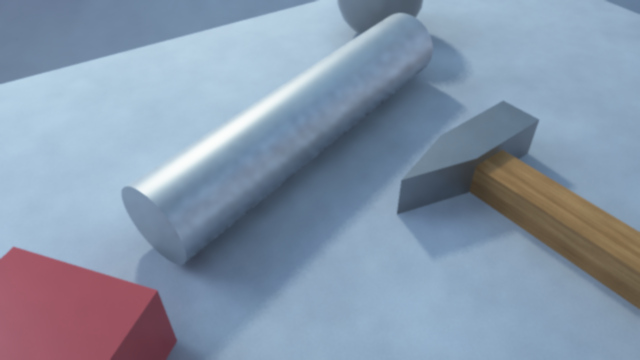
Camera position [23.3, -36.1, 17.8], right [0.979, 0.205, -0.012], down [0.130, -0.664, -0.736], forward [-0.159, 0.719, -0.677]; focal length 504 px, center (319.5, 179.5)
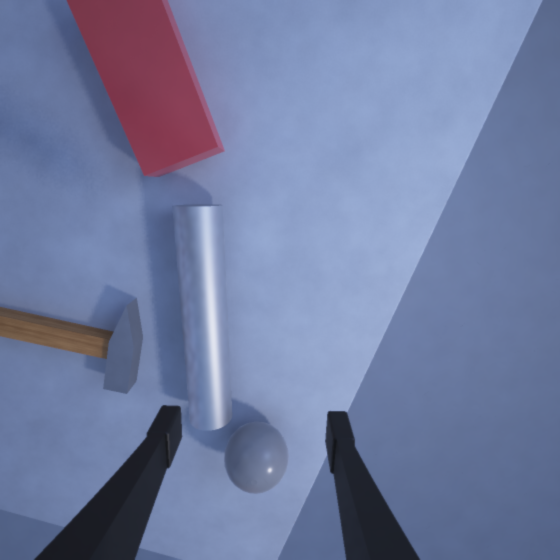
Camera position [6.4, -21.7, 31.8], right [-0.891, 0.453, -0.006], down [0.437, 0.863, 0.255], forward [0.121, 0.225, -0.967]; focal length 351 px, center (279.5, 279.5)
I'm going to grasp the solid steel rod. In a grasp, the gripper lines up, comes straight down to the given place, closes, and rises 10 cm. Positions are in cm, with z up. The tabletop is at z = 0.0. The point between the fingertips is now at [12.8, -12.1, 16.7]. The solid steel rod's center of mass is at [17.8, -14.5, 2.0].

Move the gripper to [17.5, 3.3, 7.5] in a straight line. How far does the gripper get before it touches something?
All the way
